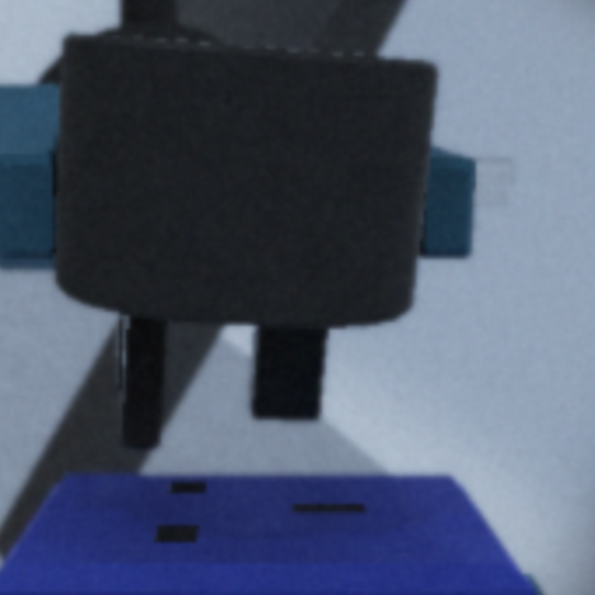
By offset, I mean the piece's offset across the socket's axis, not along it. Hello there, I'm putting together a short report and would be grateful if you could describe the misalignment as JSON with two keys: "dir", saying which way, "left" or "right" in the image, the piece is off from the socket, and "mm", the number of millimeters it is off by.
{"dir": "left", "mm": 5}

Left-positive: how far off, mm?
5 mm

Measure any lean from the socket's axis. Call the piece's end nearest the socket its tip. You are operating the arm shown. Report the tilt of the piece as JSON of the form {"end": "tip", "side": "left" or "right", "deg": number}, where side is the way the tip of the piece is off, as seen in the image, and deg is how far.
{"end": "tip", "side": "left", "deg": 4}

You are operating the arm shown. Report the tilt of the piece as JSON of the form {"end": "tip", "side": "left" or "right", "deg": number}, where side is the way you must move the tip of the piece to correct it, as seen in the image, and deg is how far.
{"end": "tip", "side": "right", "deg": 4}

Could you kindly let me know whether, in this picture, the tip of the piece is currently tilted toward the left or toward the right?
The tip is tilted toward the left.

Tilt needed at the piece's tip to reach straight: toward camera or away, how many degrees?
Toward, 6°

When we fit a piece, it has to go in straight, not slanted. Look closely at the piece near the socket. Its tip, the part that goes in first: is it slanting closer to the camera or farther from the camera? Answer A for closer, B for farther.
B

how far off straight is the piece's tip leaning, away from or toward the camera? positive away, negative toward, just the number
+6°
